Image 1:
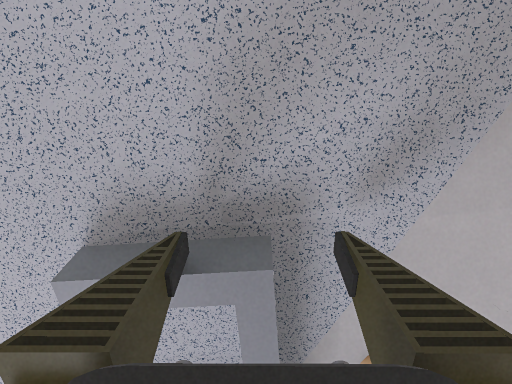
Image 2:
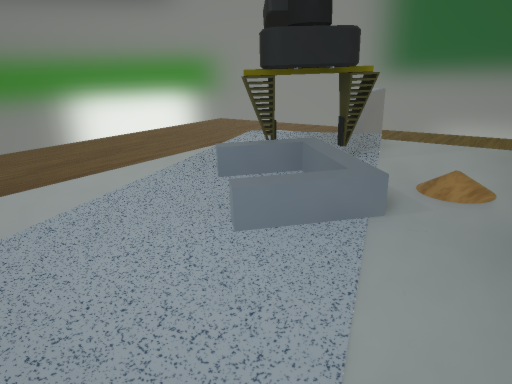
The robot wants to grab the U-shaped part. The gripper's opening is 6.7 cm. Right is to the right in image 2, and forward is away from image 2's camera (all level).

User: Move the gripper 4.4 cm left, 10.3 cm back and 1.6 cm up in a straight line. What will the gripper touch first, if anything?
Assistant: The U-shaped part
